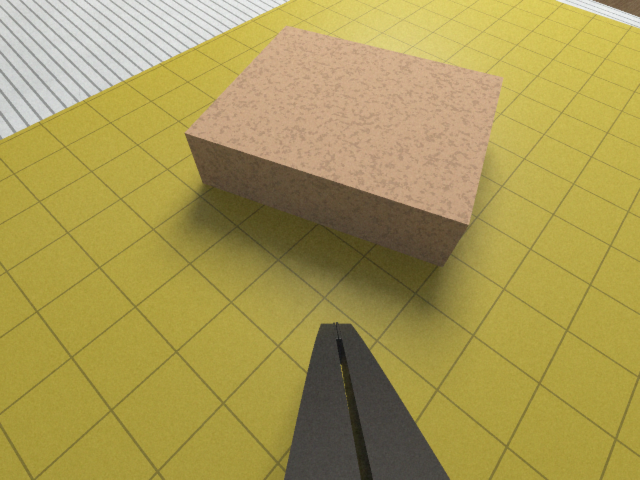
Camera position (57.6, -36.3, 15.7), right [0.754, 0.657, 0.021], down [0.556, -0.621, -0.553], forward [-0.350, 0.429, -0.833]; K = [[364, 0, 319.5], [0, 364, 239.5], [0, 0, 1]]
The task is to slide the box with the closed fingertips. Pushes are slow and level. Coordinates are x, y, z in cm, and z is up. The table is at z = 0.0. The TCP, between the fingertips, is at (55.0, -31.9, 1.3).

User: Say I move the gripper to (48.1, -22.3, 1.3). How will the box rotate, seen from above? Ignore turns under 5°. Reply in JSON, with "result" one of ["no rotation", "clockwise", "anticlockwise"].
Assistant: {"result": "no rotation"}

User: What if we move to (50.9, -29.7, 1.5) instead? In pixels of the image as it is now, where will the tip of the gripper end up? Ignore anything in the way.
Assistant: (299, 240)
